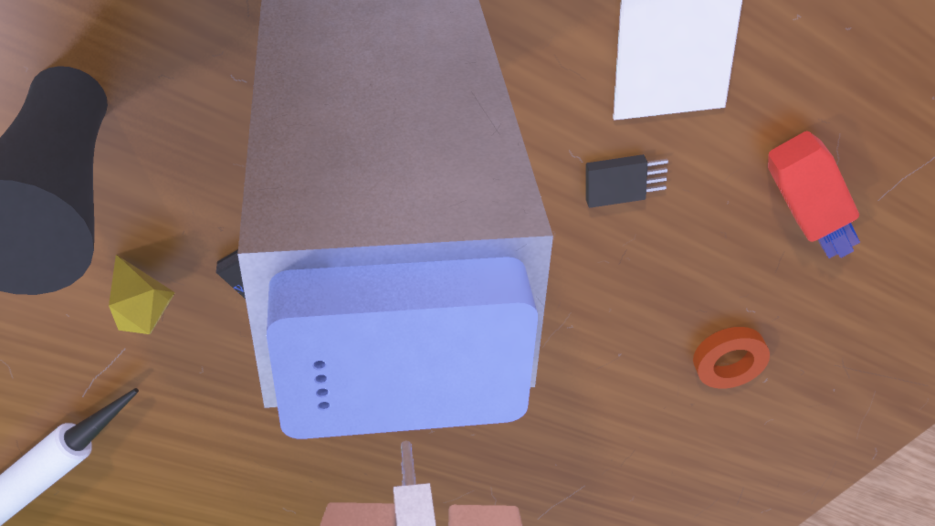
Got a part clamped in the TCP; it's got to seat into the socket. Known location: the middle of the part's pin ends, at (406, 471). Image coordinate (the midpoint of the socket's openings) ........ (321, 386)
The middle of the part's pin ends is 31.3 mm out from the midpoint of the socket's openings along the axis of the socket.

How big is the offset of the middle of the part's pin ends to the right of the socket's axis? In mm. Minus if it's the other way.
12
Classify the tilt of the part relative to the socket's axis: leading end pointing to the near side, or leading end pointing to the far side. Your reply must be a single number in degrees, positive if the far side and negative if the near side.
6
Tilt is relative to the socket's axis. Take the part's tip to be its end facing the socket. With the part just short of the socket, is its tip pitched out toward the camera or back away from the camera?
Back away from the camera
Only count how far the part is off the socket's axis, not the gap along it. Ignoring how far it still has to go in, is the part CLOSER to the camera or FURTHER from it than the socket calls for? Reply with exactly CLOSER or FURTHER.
CLOSER
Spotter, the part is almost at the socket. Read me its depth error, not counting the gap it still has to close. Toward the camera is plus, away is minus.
+17 mm
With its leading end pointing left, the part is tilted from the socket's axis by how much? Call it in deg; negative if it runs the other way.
0
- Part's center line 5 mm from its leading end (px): (409, 500)
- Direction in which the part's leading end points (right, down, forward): [-0.14, -0.56, 0.82]
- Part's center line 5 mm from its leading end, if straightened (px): (409, 503)
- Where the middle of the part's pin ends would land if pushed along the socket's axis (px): (391, 313)
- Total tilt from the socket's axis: 7 deg
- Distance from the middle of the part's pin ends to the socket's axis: 20 mm
